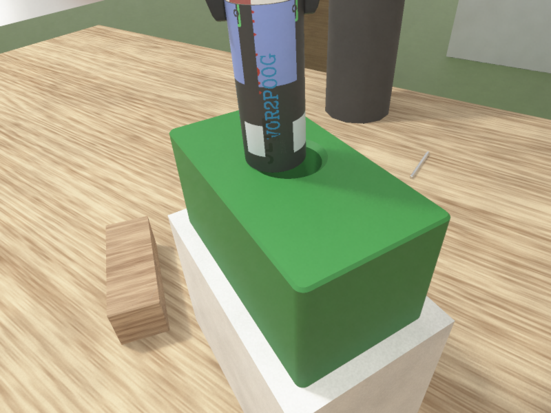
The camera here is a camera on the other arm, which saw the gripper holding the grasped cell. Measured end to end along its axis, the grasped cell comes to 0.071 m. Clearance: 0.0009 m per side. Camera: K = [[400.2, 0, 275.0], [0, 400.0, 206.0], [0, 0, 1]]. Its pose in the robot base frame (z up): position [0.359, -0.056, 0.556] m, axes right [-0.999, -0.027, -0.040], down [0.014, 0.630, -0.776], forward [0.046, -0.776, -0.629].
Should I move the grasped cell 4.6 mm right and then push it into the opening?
Yes. It's already straight, so go ahead.
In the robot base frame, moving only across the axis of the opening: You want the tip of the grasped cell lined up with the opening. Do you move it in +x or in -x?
-x
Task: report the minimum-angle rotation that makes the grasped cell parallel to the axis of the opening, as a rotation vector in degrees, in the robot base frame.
[1, -1, 0]
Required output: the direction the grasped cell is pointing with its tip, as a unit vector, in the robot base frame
[-0.02, -0.02, -1.00]
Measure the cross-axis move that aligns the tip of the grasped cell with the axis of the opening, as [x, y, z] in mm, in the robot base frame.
[-4.6, 0.0, 0.0]
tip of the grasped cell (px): (275, 155)
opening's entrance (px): (289, 156)
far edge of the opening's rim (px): (288, 140)
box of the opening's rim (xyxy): [256, 140, 322, 175]
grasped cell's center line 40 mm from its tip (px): (266, 35)
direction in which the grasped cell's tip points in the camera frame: [0.06, 0.76, 0.65]
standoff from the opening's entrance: 0.5 mm
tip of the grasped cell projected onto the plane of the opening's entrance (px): (275, 156)
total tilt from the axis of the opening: 2°
